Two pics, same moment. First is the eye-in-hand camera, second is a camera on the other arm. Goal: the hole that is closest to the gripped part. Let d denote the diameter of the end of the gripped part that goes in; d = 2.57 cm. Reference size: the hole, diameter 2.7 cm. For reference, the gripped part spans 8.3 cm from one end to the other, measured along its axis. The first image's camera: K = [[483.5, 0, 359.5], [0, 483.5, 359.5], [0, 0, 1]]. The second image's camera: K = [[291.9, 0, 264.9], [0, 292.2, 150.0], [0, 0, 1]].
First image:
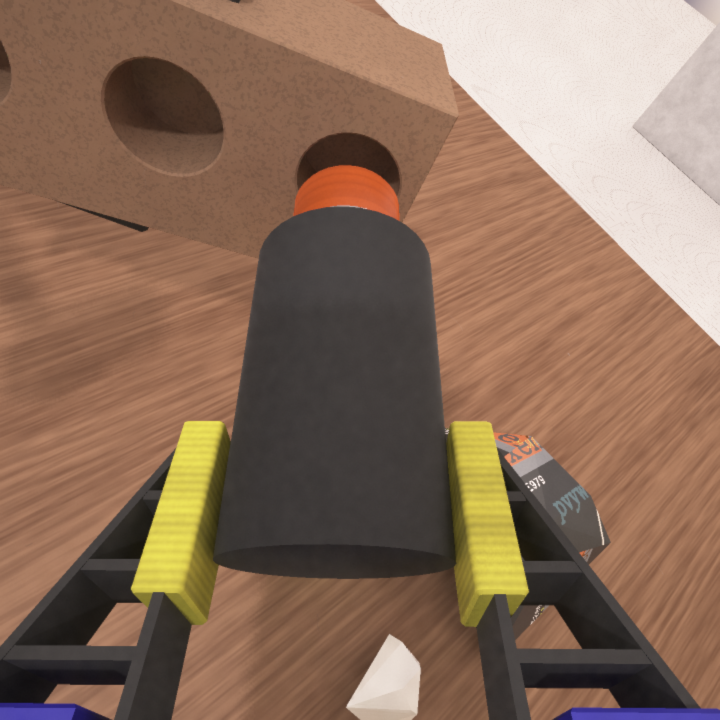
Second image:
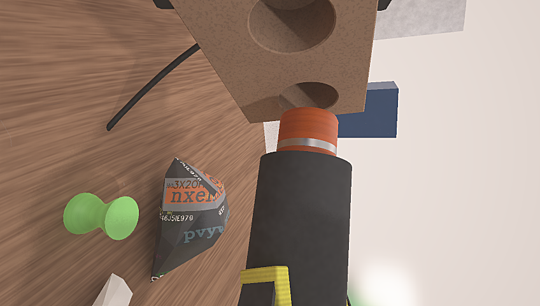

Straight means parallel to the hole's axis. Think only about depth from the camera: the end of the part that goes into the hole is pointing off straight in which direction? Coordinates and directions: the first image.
Toward the camera
